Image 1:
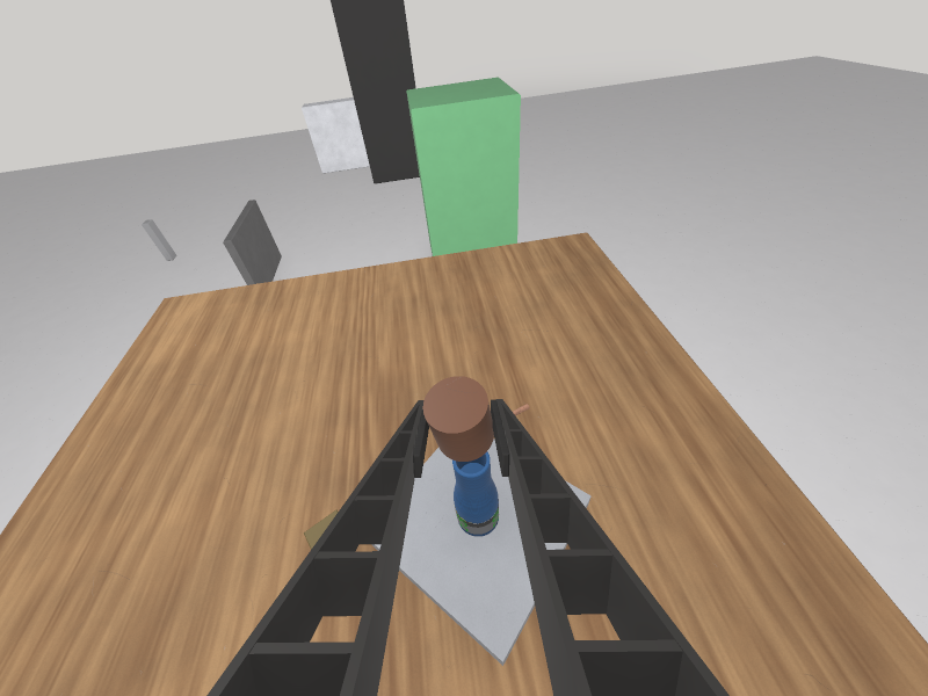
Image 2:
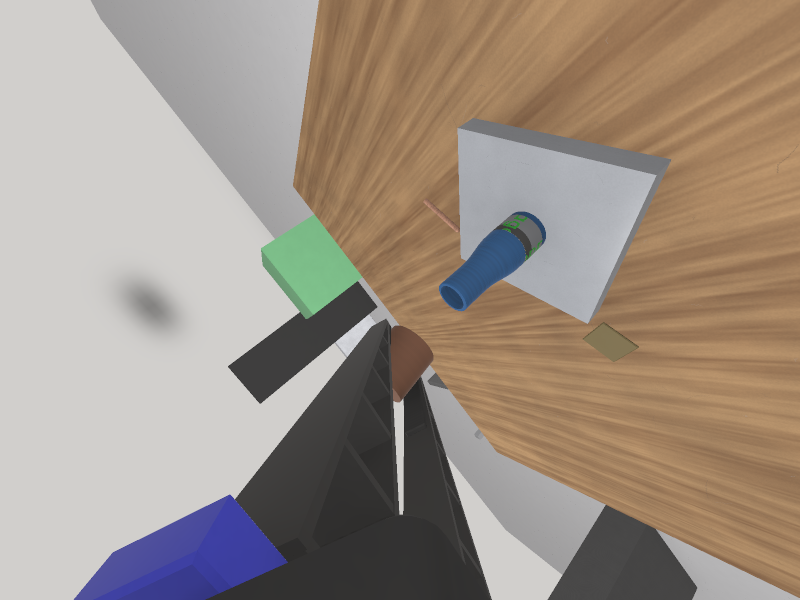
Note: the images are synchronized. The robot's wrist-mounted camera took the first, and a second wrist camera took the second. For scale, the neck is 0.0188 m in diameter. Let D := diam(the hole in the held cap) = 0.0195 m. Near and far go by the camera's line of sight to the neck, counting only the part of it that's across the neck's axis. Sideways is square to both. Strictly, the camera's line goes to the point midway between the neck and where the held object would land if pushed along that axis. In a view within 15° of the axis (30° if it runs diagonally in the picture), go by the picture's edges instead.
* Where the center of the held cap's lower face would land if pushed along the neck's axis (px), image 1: (470, 475)
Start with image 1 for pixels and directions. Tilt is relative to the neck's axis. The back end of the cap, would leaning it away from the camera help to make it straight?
Yes
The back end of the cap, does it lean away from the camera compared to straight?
No
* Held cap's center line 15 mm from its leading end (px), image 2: (392, 367)
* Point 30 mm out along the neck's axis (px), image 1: (466, 424)
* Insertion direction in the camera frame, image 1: [0.09, 0.71, 0.70]
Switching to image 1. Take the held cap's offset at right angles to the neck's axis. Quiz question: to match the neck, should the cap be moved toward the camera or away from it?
Away from it
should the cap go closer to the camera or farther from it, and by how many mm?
farther from the camera, 8.6 mm
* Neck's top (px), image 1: (471, 459)
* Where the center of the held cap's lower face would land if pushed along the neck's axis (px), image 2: (462, 298)
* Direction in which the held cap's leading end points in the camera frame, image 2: [0.63, -0.66, 0.41]
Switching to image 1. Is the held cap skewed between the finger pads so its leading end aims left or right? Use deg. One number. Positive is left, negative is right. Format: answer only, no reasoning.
-9
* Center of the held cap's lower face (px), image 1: (465, 434)
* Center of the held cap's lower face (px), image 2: (412, 343)
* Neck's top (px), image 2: (451, 297)
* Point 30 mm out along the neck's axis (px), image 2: (412, 333)
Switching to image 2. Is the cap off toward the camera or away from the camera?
toward the camera
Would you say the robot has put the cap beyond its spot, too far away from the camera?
No
